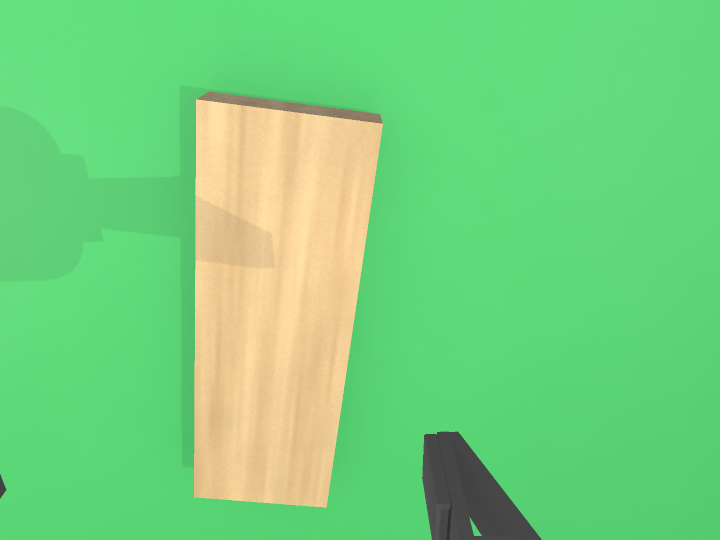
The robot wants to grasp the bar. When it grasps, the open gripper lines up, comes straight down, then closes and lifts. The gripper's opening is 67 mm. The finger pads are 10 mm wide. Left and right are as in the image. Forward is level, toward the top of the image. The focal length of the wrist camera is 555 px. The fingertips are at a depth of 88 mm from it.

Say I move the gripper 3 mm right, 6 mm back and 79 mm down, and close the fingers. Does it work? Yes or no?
Yes

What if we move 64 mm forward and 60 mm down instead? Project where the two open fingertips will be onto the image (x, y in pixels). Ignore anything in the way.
(75, 14) and (400, 9)

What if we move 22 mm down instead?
(62, 382) and (409, 374)
